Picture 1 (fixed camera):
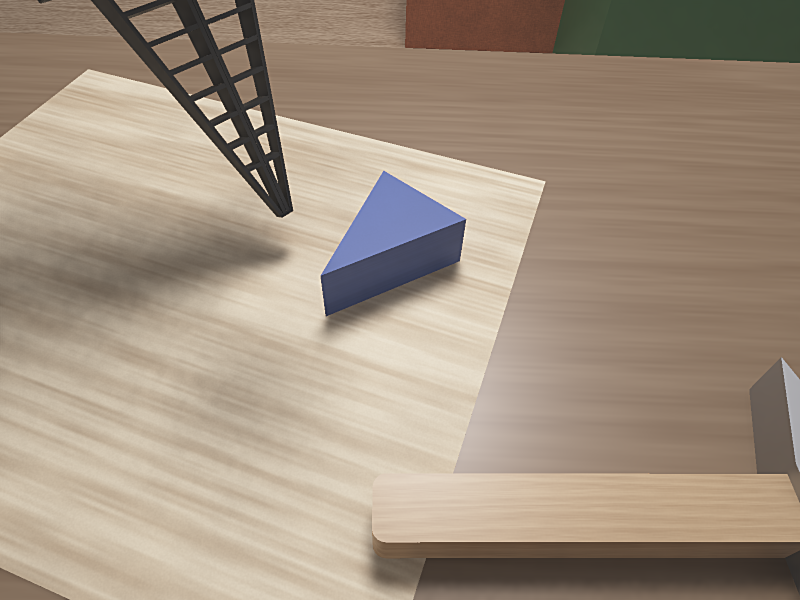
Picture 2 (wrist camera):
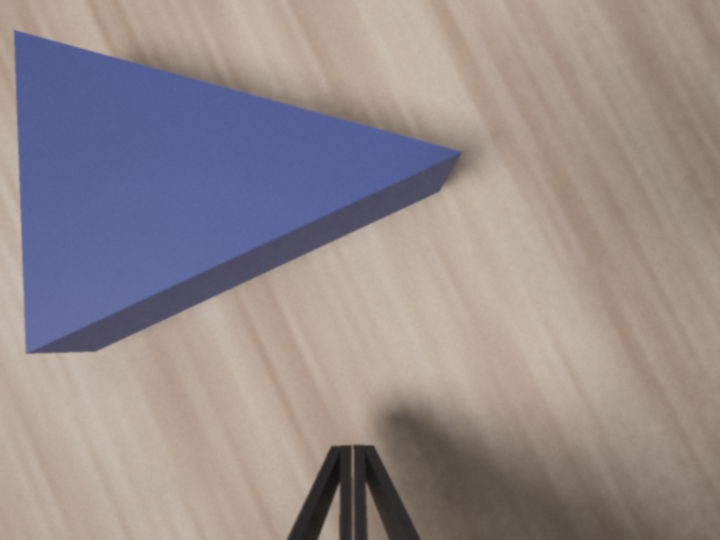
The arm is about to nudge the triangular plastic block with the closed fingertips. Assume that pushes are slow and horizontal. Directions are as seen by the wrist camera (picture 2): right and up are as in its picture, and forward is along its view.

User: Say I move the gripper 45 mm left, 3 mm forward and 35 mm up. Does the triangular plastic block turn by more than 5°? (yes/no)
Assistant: yes

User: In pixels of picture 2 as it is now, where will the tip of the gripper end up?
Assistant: (80, 242)

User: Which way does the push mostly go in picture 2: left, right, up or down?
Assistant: left

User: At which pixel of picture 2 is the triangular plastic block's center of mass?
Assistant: (190, 195)

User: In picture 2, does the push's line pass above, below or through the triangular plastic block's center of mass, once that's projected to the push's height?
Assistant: Below it

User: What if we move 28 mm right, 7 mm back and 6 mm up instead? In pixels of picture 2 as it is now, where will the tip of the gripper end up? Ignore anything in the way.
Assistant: (536, 433)

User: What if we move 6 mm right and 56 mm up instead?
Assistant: (389, 115)
